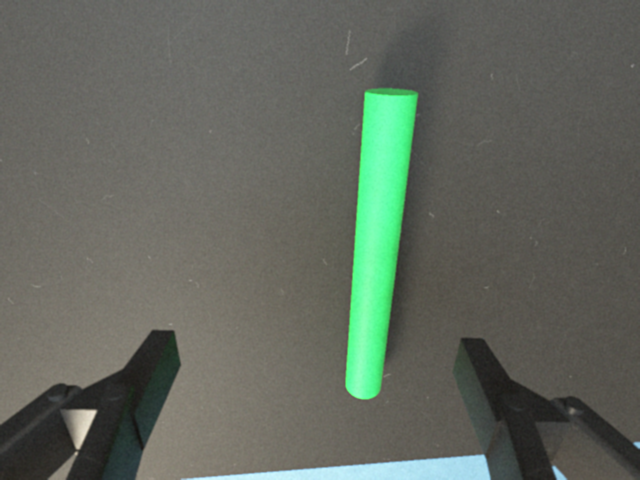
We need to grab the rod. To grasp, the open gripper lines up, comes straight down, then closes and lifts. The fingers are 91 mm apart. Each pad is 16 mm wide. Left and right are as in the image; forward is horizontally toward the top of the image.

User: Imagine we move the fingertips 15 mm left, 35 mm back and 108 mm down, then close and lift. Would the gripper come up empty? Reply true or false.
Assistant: true
